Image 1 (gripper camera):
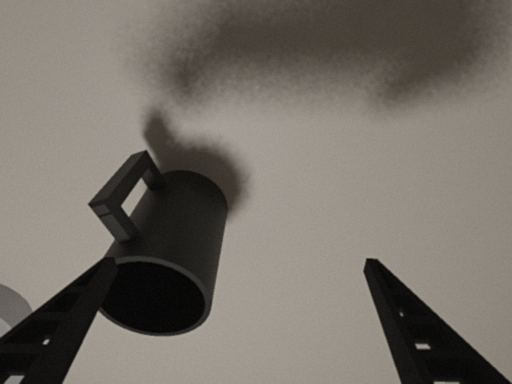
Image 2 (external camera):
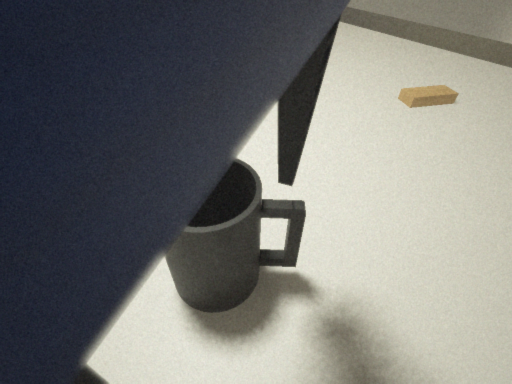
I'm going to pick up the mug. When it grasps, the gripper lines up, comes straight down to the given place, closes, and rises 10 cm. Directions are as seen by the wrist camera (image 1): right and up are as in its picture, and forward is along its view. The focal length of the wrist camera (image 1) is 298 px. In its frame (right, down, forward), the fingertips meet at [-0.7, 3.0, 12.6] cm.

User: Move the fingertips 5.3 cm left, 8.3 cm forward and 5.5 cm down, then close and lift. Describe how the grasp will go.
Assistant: The fingers miss it, and close on air.

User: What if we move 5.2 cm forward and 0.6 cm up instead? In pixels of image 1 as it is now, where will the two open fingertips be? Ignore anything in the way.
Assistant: [157, 233] and [332, 233]

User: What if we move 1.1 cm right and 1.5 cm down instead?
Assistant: [141, 299] and [390, 301]

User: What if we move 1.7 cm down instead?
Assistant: [116, 302] and [364, 304]
